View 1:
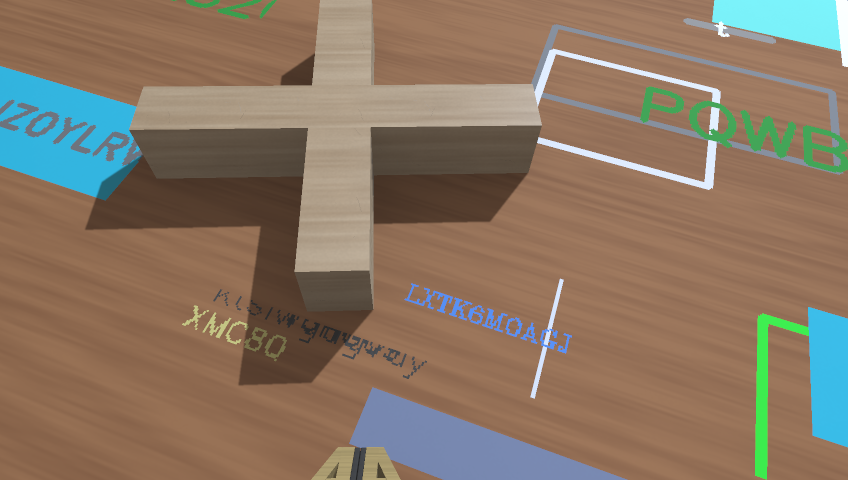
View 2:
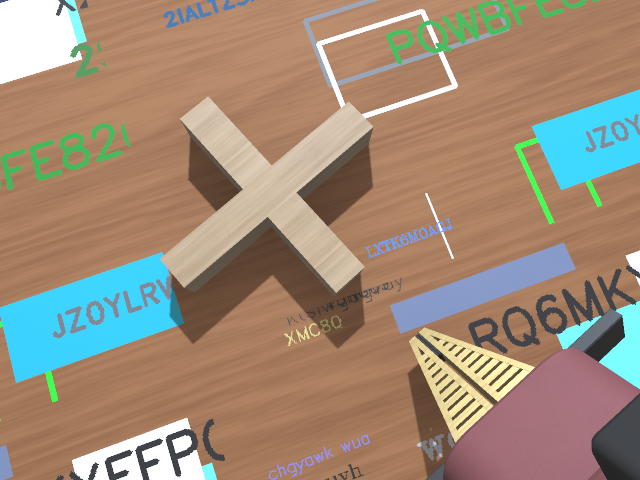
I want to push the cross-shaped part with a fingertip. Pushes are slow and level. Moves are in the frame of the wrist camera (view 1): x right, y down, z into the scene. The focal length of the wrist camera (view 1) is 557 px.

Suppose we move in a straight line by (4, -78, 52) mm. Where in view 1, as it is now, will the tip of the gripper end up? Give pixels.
(391, 156)

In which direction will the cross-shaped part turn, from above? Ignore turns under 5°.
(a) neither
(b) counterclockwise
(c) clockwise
b

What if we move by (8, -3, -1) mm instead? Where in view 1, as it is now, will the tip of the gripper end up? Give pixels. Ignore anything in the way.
(396, 449)
